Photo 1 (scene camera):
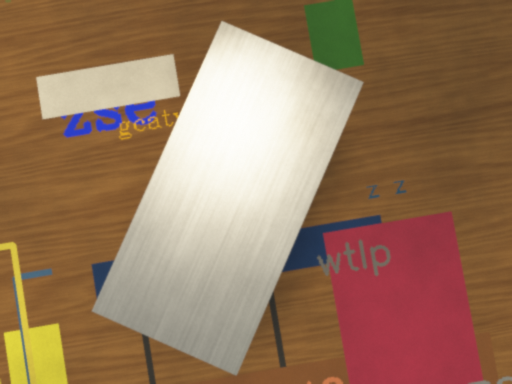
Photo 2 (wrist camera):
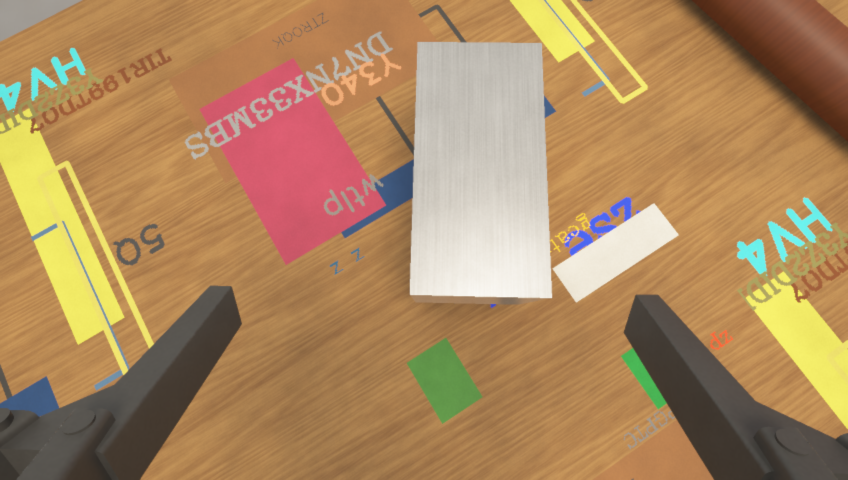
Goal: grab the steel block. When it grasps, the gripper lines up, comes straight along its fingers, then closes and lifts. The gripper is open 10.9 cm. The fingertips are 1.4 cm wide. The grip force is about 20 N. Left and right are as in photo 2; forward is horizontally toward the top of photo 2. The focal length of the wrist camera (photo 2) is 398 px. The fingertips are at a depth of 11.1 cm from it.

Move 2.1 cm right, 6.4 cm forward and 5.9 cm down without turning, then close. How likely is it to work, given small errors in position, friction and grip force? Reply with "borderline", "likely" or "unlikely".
borderline
